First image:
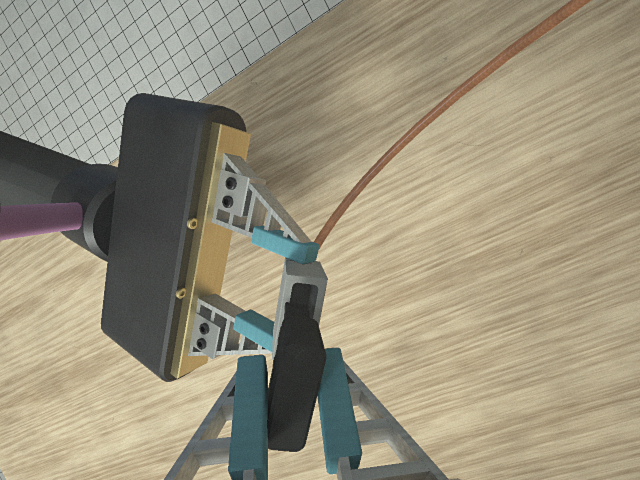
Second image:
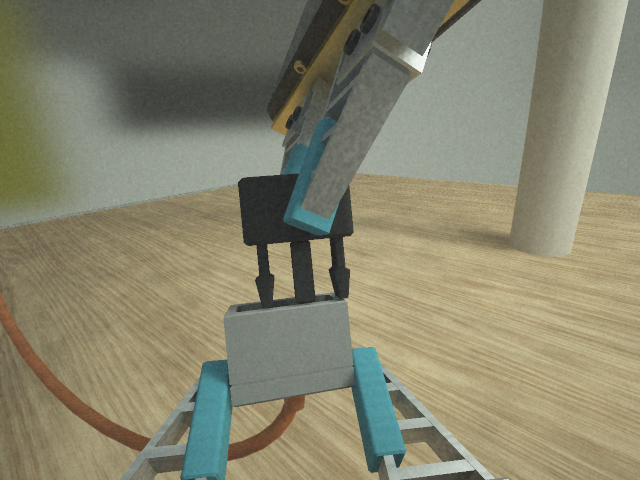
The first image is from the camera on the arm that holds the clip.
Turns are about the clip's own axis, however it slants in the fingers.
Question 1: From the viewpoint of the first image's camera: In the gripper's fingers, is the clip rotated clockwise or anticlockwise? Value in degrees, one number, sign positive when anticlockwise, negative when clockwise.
-15

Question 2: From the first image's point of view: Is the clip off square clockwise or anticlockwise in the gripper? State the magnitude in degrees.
Clockwise, 15°

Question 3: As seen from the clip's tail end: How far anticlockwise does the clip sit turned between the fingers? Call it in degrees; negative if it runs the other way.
-15

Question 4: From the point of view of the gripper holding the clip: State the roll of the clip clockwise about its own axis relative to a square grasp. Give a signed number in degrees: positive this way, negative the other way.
+15
